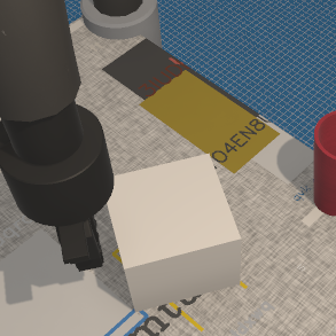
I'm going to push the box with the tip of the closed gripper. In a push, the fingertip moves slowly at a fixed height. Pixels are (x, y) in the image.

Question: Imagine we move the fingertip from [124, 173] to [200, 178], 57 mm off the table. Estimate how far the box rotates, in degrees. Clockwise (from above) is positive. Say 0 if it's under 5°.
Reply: 15
